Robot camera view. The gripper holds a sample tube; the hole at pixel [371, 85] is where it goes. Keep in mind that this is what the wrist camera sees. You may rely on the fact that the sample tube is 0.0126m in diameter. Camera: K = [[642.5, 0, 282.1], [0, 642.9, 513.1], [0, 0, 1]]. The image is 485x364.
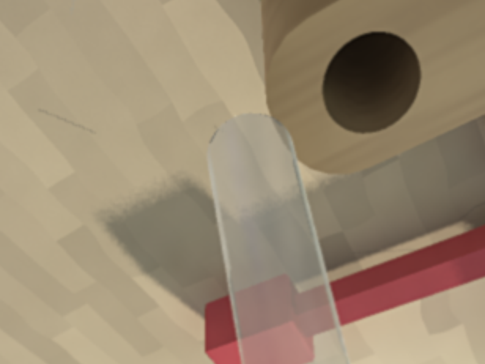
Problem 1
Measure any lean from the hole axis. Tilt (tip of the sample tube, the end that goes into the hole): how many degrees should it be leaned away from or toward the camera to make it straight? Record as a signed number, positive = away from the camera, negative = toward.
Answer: 2°
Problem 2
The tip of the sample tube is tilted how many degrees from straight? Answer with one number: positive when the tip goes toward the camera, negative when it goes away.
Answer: +2°
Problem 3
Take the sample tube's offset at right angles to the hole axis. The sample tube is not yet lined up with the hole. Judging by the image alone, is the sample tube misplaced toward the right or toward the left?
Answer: Toward the left
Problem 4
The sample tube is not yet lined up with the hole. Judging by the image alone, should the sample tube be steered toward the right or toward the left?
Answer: Toward the right
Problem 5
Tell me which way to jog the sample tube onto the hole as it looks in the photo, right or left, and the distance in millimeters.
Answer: Right, 18.7 millimeters
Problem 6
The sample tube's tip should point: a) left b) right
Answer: b
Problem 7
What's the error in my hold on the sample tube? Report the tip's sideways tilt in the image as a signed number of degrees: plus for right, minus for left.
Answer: -7°
